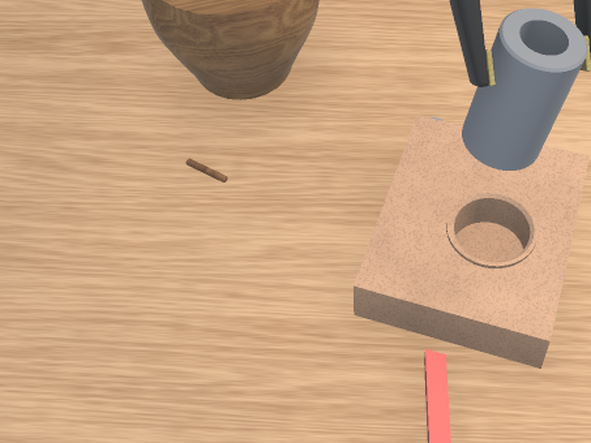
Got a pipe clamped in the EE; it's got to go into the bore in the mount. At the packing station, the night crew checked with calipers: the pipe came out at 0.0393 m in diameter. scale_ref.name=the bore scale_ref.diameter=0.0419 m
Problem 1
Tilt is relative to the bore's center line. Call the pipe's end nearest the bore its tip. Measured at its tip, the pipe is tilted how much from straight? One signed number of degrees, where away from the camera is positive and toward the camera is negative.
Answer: -3°
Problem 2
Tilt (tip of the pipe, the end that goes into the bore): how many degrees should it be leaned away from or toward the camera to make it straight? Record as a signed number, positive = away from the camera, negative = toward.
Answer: 3°
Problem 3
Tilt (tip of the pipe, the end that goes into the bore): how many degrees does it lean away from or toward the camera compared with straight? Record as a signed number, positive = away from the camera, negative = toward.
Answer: -3°
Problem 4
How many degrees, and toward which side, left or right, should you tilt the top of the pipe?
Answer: 9 degrees, left
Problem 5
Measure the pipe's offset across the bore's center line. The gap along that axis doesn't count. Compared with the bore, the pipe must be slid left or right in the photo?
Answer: Right
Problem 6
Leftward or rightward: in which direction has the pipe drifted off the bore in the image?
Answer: Leftward
